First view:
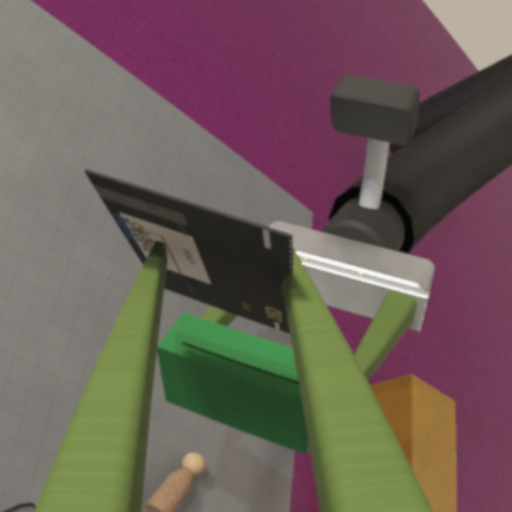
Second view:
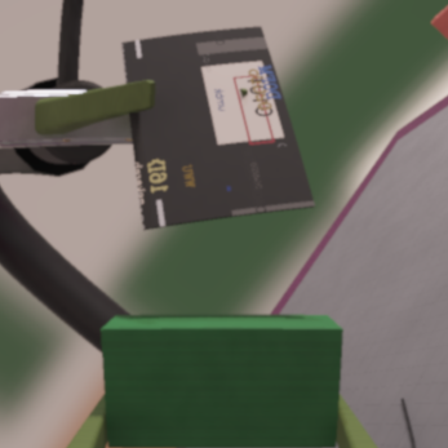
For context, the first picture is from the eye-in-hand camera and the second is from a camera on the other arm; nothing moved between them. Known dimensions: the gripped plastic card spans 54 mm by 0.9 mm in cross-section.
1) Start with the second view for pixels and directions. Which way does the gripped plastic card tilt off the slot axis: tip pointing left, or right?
right

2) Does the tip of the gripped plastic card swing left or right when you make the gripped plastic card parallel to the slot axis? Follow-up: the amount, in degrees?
left, 9 degrees

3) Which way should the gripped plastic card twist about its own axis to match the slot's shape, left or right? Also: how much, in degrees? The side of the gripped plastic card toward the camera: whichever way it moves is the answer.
left, 3 degrees

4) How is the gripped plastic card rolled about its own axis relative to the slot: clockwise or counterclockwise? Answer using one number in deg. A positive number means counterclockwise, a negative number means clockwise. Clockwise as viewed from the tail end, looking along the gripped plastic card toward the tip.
3

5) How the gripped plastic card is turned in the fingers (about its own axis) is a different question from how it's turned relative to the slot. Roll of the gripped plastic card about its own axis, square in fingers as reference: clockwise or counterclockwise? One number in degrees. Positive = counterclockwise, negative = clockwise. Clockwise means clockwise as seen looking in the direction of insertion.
-24

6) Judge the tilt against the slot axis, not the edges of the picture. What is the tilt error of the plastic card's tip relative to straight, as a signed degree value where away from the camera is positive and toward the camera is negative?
-29°

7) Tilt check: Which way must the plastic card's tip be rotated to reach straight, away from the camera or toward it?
The tip must be rotated 29° away from the camera.

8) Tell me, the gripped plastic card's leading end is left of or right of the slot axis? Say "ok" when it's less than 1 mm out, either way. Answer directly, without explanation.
right

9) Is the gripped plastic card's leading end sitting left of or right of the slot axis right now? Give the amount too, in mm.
right, 4 mm

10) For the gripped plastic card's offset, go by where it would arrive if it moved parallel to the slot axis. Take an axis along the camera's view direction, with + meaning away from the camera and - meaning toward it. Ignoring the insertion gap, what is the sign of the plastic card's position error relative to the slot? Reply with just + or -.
+

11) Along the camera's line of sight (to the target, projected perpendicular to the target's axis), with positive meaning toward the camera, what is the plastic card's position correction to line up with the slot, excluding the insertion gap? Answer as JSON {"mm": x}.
{"mm": 4}

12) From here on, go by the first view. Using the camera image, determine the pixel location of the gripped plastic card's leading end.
(223, 309)

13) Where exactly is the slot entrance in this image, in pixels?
(241, 363)

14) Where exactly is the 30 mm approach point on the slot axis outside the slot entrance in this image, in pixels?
(239, 308)

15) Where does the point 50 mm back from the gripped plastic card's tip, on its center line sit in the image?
(204, 258)

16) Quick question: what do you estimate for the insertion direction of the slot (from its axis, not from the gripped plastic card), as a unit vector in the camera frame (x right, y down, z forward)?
[0.02, 0.81, 0.58]

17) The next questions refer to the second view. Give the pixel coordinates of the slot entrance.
(216, 317)

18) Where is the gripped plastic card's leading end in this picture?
(230, 217)

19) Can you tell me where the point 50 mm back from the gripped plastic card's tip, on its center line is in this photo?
(205, 98)

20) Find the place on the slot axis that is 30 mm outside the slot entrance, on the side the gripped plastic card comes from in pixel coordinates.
(216, 219)

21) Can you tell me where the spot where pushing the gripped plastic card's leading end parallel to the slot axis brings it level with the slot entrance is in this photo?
(230, 315)

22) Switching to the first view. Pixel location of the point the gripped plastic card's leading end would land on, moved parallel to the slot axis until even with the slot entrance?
(227, 366)
